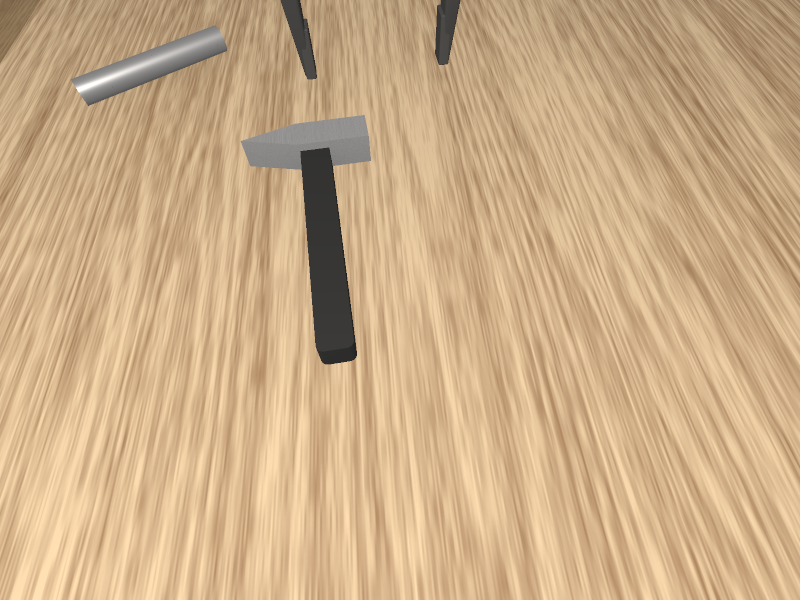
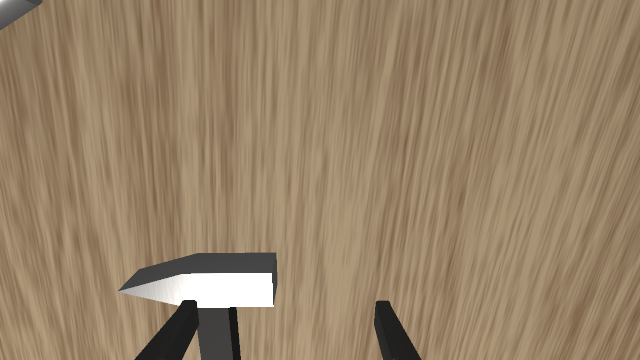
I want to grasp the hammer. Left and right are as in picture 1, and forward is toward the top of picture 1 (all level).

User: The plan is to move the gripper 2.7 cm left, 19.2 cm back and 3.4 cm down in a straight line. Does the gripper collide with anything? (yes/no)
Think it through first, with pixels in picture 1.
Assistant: Path of the gripper's tip: [377, 66] to [313, 378]
Height above the table: 5.3 cm to 2.0 cm
Nothing is in the way.
Answer: no
